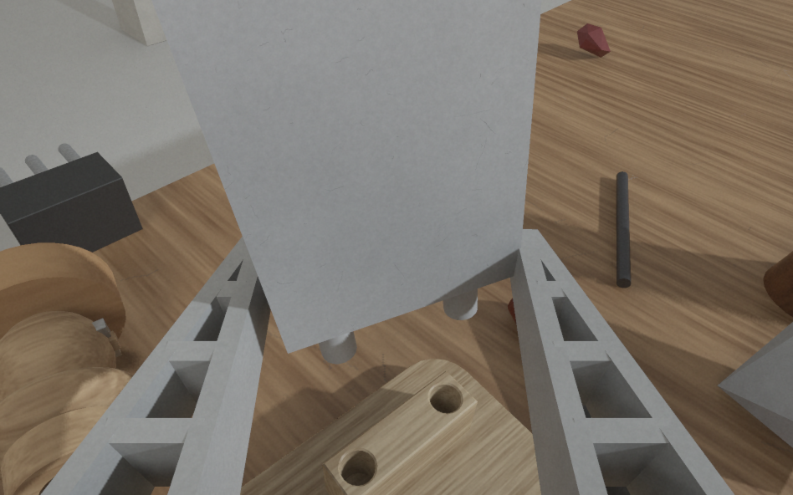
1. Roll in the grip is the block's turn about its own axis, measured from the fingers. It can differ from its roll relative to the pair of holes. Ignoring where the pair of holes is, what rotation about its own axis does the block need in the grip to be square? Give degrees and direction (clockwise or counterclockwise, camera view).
20° clockwise
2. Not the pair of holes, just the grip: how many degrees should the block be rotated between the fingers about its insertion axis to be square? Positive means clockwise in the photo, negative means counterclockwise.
20°
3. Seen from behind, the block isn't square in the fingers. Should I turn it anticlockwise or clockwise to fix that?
clockwise
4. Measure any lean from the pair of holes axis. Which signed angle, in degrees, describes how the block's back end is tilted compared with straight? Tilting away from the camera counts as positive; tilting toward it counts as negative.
+2°
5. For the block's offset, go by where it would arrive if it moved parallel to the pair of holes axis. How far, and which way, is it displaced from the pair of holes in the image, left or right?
2.4 mm left
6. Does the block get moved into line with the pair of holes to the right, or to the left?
right
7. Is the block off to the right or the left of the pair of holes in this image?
The left
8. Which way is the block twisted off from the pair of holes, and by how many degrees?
Clockwise, 20°
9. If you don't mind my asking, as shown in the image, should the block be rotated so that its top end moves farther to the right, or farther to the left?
Its top end should move 8° farther to the right.
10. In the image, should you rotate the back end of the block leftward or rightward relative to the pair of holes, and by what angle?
Rightward, 8°
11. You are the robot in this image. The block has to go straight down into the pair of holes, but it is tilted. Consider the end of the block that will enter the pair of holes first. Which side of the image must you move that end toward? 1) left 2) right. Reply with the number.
1
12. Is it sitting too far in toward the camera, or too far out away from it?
Too far out away from it
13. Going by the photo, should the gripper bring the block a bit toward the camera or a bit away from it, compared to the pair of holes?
A bit toward the camera, 8.3 mm.
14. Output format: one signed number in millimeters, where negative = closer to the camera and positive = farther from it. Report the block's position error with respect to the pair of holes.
8.3
